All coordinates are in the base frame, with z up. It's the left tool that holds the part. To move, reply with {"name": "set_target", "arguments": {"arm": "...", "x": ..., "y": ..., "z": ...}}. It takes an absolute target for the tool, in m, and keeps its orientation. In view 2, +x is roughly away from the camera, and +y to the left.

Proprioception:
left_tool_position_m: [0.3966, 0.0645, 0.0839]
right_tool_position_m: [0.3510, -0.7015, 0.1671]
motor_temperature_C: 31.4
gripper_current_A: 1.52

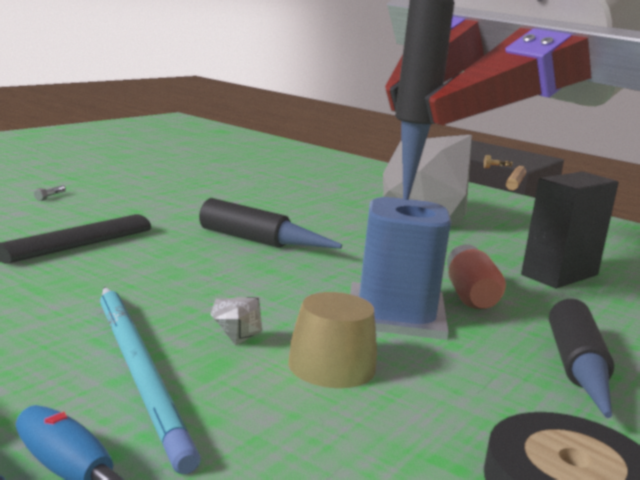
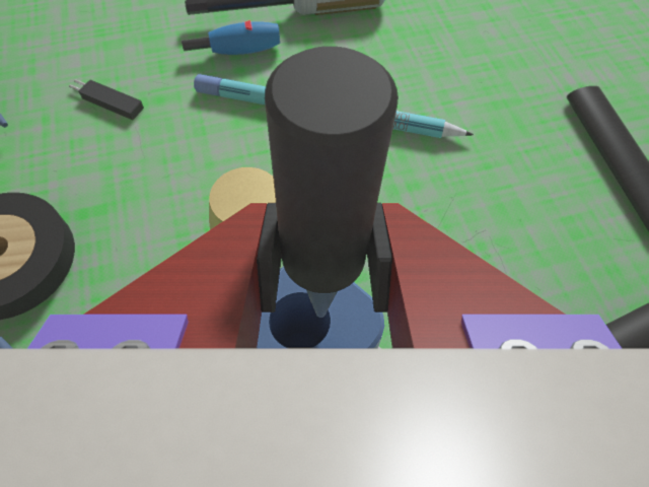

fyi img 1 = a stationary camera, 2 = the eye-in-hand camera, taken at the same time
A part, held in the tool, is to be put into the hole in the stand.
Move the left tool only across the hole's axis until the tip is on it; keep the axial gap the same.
{"name": "set_target", "arguments": {"arm": "left", "x": 0.3967, "y": 0.0699, "z": 0.0839}}
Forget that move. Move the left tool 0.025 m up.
{"name": "set_target", "arguments": {"arm": "left", "x": 0.3966, "y": 0.0645, "z": 0.1089}}
